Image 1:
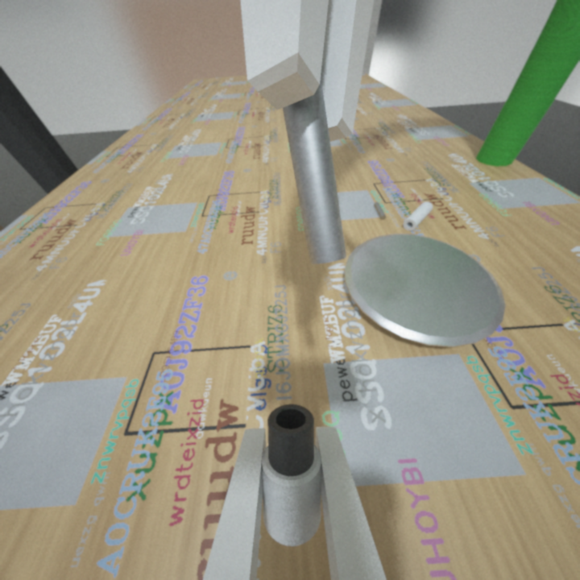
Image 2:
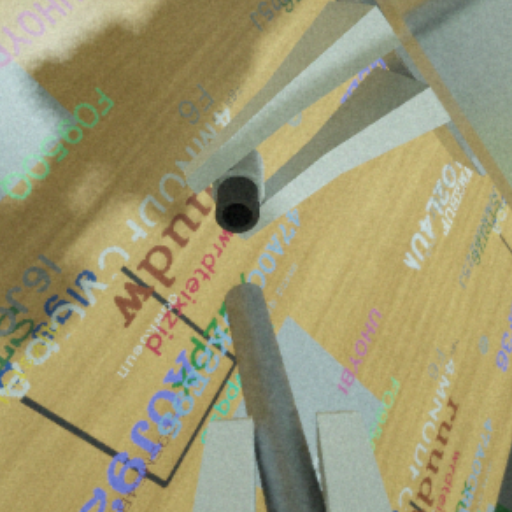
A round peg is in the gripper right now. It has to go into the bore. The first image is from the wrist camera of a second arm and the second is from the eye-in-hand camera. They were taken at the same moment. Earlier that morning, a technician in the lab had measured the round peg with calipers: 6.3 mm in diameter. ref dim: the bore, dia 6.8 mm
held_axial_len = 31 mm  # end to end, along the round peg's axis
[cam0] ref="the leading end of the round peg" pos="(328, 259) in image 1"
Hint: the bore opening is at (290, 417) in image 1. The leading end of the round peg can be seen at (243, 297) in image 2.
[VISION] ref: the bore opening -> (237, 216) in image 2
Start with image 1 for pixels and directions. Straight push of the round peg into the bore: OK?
No. Tilt the round peg's back end 10° to the right and 8° further from the camera, pivoting on its tip. Move the round peg 0.74 cm to the left and 0.73 cm further from the camera. Then guide it straight in.

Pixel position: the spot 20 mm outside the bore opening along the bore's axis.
(289, 330)

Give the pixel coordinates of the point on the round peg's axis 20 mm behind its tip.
(307, 132)

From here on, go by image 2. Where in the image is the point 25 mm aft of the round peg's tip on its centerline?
(286, 471)

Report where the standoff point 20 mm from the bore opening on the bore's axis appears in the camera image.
(234, 279)

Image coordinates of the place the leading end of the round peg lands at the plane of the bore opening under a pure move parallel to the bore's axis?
(245, 178)

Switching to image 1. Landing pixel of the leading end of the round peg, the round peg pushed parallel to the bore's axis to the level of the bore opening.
(327, 444)

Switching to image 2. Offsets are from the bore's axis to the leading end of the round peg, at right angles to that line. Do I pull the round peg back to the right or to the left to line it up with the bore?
left

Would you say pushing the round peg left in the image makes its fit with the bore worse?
No
